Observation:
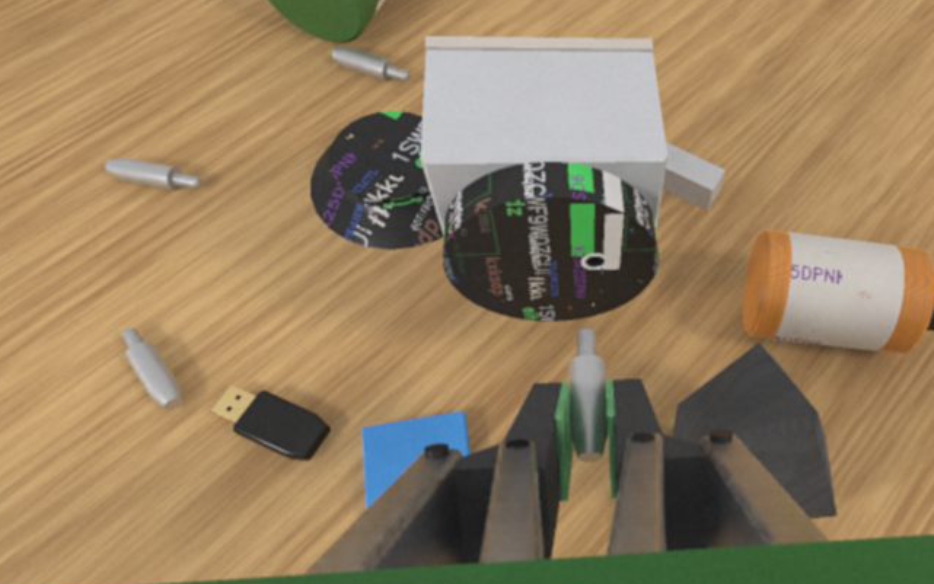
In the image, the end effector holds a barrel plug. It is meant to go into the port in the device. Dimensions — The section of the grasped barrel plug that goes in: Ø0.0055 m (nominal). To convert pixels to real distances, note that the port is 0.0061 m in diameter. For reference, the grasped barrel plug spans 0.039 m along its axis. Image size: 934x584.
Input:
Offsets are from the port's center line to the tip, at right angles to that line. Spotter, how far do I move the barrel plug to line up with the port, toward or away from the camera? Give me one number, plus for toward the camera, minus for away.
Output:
-3 mm
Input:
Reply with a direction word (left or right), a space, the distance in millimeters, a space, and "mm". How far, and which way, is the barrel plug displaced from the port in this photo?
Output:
left 4 mm
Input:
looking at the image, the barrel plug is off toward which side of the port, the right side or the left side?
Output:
the left side
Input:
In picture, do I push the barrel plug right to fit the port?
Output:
Yes
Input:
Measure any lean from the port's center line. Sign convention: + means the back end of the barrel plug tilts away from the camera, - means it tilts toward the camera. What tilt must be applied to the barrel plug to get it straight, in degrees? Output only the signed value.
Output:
+4
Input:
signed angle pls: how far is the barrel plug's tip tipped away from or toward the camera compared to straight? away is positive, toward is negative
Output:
+4°
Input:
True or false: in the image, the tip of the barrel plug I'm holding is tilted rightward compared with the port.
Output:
True
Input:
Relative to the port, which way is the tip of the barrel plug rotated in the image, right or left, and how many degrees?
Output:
Right, 2 degrees
